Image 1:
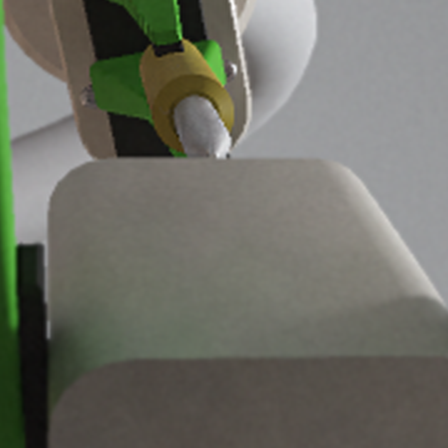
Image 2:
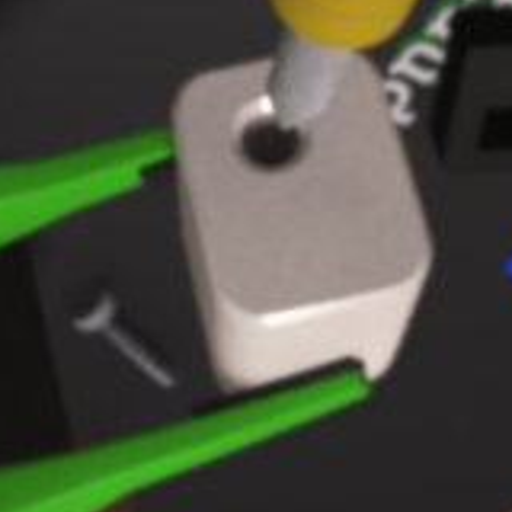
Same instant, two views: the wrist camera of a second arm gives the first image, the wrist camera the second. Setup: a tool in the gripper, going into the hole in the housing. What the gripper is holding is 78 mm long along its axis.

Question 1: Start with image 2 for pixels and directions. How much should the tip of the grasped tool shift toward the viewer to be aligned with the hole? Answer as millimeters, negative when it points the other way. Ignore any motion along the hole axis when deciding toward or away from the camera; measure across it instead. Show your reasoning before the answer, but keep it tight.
Image 2: leading end at (284, 125), hole at (270, 135)
Image 1: leading end at (213, 156), hole at (150, 254)
Let g be the gap along the axis, d the offset away from image 2's camera, and s the offset to the right in image 2
s ≈ 1.3 mm
In image 2 it looks 1.0 mm out along the axis: 0.38 g + 0.93 d - 0.01 s = 1.0
In image 1 it looks 9.4 mm out along the axis: 0.39 g - 0.1 d - 0.92 s = 9.4
Solving: g = 24.8 mm, d = -9.1 mm
Answer: -9.1
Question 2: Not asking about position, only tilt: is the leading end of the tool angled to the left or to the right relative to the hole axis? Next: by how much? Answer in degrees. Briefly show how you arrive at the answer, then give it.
Leading end at (284, 125)
20 mm back along its center line: (321, 31)
If it were straight, that would be at (292, 28)
The difference has a component of 29.4 px to the right
At about 12.71 px/mm, that's 29.4 / 12.71 = 2.3 mm
Its rear end leans asin(2.3 / 20) = 7° that way, so its leading end points to the left
Answer: left, 7°
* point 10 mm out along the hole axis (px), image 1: (142, 216)
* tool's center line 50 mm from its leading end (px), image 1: (182, 90)
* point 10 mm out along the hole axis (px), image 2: (273, 98)
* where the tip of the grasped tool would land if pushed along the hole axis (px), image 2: (276, 215)
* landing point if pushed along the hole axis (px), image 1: (246, 239)
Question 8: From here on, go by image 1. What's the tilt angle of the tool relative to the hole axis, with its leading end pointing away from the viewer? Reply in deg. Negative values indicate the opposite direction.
-7
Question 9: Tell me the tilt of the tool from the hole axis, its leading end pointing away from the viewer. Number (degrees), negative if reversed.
-7
